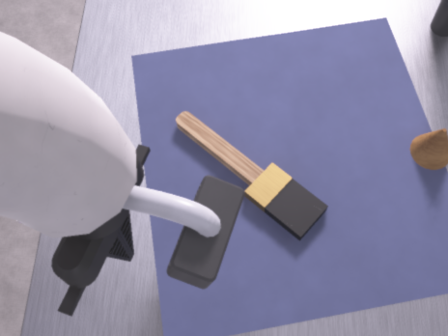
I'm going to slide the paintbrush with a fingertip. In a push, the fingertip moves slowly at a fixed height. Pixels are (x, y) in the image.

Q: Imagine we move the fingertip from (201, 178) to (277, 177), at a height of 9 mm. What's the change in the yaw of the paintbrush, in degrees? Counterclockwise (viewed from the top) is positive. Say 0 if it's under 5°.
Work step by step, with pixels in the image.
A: In the image, it goes mostly right.
The center of mass is at (256, 177).
The push's line passes through the center of mass.
Pushing right, through the center of mass, slides it with almost no turn.
Answer: 0
